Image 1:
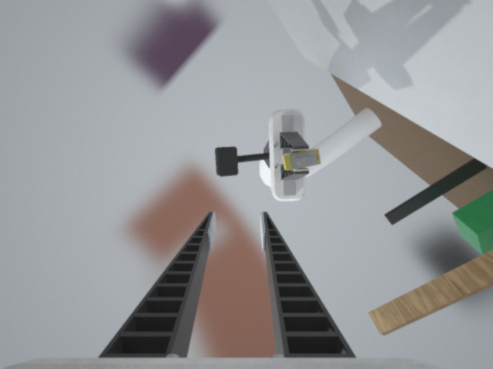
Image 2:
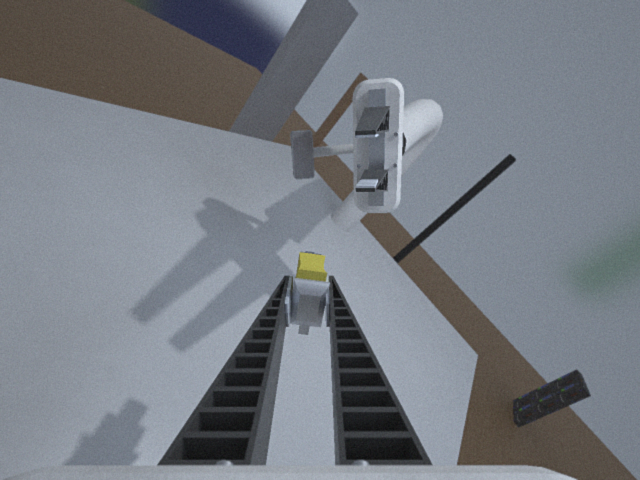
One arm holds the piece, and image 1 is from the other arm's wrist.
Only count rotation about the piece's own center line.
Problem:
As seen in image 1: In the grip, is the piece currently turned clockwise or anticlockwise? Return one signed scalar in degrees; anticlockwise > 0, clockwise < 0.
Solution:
+9
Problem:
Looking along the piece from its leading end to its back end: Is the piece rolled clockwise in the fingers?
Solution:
No
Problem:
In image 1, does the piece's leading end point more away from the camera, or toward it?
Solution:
Toward
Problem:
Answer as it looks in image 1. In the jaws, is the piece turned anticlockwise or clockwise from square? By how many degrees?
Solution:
9 degrees anticlockwise
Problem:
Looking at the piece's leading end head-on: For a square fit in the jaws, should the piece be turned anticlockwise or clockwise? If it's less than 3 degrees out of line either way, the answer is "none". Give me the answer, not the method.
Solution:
Clockwise
